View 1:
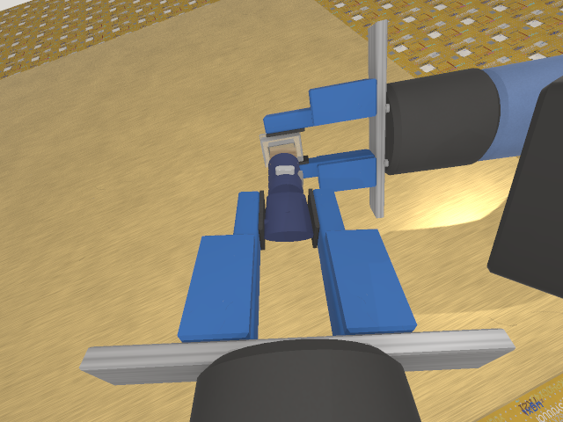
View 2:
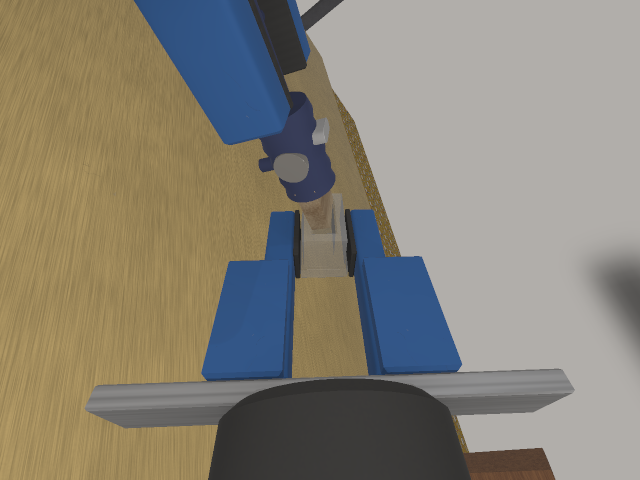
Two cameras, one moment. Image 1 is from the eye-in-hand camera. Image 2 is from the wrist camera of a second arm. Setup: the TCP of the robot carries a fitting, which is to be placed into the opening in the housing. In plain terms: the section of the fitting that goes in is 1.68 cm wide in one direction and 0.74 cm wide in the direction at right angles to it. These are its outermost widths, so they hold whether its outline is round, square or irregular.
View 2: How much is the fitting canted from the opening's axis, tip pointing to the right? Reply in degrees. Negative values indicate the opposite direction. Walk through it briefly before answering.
Tip at [323, 214]
30 mm back along its center line: [296, 151]
If it were straight, that would be at [324, 149]
The difference has a component of 27.9 px to the left
At about 3.07 px/mm, that's 27.9 / 3.07 = 9.1 mm
Its back end leans asin(9.1 / 30) = 18° that way, so its tip points to the right
=> 18

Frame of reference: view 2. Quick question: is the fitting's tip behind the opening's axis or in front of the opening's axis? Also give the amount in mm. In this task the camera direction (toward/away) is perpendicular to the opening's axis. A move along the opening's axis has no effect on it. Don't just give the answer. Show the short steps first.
View 2: tip at [323, 214], opening at [323, 215]
View 1: tip at [282, 152], opening at [282, 151]
Let g be the gap along the axis, d the offset away from view 2's camera, and s the offset to the right in view 2
s ≈ 0.0 mm
In view 2 it looks 0.6 mm out along the axis: 0.69 g + 0.72 d = 0.6
In view 1 it looks 0.2 mm across the axis (right is positive): -1.0 d = 0.2
Solving: g = 1.1 mm, d = -0.2 mm
=> In front, 0.2 mm

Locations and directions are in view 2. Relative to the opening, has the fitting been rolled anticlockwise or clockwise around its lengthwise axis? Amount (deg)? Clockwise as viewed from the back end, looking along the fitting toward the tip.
Clockwise, 8°

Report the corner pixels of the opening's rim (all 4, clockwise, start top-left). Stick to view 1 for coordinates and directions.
[267, 147], [294, 143], [296, 155], [270, 160]

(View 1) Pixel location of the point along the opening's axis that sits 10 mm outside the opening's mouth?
[282, 155]

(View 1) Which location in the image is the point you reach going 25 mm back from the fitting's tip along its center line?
[284, 174]

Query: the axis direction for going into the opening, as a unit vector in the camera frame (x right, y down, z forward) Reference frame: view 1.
[-0.03, -0.45, 0.89]

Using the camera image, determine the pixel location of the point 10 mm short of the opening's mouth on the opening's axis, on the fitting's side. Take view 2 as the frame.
[323, 197]

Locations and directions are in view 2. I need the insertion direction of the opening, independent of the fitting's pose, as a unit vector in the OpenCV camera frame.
[0.00, 0.62, 0.78]

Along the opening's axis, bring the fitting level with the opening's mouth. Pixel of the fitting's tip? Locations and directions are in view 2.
[323, 216]

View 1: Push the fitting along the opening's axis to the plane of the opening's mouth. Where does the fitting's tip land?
[282, 151]

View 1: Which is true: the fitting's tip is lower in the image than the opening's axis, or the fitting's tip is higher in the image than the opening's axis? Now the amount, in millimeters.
0.0 mm
